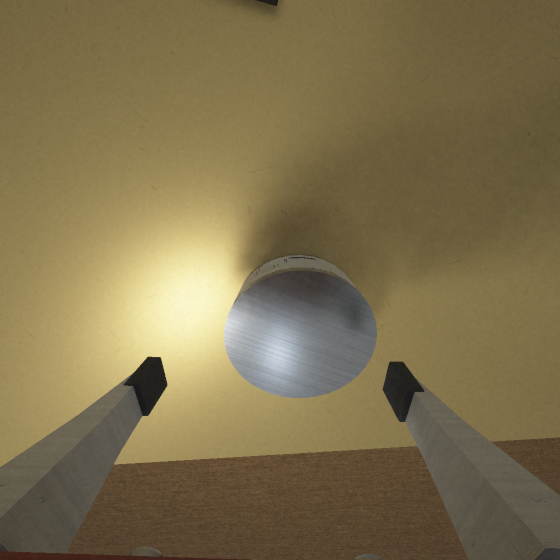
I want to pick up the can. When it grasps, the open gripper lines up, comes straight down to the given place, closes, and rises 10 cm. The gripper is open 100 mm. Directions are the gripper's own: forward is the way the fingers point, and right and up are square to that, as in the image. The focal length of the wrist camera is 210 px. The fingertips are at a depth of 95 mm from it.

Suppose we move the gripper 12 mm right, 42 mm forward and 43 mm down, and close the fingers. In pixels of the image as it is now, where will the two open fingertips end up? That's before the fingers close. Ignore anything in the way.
[223, 373] and [364, 376]

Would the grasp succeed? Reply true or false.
false

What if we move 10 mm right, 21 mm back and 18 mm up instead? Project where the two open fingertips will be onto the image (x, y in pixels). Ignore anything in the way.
[150, 377] and [453, 383]

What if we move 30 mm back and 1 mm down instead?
[116, 444] and [427, 452]

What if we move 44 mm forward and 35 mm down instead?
[207, 362] and [347, 365]

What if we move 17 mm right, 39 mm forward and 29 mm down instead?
[228, 361] and [376, 364]

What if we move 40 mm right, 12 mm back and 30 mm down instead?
[250, 446] and [475, 452]

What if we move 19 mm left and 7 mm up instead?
[120, 357] and [345, 362]

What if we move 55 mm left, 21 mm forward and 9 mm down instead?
[92, 354] and [267, 357]

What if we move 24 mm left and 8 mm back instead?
[99, 383] and [335, 389]
